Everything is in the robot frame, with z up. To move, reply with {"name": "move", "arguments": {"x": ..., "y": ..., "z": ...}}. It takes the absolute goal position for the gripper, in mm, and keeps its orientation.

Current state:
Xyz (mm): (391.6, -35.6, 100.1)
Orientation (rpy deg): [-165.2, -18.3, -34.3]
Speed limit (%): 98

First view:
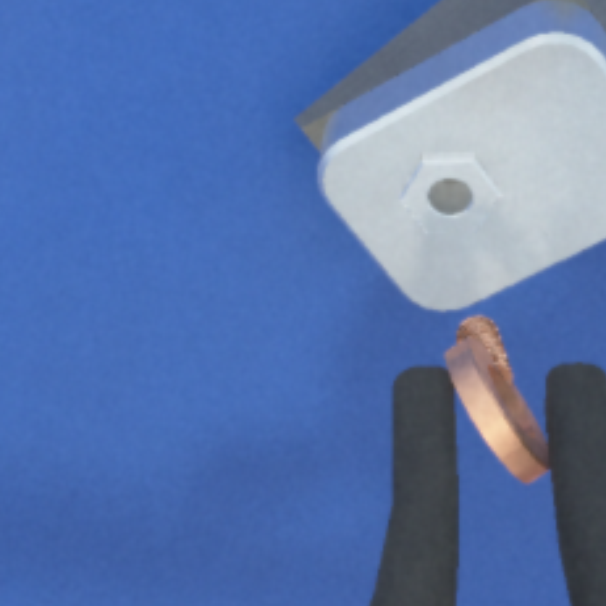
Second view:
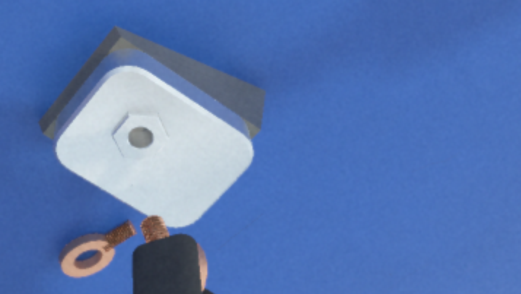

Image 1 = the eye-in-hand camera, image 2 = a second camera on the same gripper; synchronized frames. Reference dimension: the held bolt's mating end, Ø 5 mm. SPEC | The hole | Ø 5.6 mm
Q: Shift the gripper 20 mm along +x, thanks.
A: {"name": "move", "arguments": {"x": 411.6, "y": -35.6, "z": 100.1}}
